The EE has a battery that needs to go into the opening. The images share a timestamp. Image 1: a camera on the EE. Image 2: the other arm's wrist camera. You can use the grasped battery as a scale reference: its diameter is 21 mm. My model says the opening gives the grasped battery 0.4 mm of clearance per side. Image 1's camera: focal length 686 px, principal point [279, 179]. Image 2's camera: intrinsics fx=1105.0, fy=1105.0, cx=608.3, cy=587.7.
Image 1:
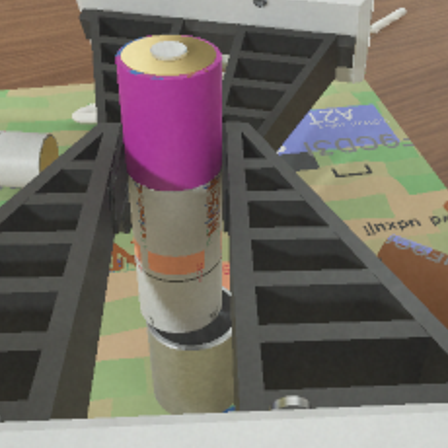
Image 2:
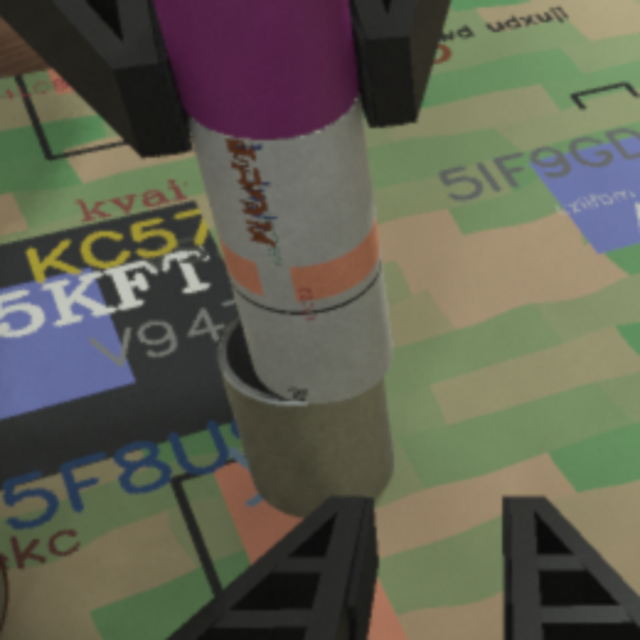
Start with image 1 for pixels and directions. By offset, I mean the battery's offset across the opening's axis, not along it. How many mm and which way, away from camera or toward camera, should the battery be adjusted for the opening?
3.4 mm toward the camera.
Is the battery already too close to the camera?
No
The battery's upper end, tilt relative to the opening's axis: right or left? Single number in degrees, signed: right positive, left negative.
1
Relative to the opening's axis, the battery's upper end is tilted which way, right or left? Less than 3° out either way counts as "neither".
neither
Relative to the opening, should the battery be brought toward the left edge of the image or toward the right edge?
It should be brought toward the right edge.
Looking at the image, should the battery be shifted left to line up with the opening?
No
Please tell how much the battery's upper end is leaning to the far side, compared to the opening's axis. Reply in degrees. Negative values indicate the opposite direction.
0
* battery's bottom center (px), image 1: [181, 303]
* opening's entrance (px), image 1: [194, 312]
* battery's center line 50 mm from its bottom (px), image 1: [173, 138]
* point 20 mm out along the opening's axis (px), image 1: [191, 253]
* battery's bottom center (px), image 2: [324, 355]
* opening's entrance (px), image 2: [298, 346]
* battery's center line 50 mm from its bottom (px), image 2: [260, 36]
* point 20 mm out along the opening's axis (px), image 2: [276, 238]
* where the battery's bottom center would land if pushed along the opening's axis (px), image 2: [324, 356]
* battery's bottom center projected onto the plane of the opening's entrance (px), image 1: [181, 304]
